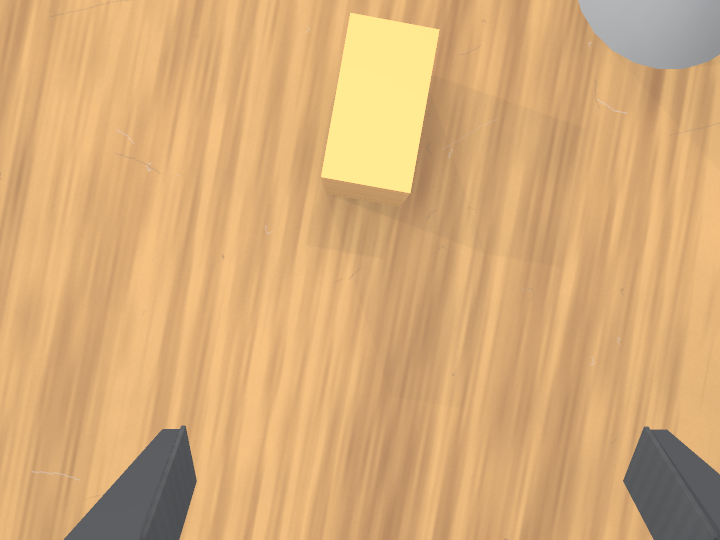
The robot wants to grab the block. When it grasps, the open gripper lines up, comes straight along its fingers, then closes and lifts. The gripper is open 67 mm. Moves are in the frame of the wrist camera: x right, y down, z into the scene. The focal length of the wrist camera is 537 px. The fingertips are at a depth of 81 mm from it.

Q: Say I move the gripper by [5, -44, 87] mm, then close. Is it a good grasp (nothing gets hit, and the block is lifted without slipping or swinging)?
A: No

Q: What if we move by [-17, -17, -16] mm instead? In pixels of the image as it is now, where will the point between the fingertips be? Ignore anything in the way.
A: [285, 363]
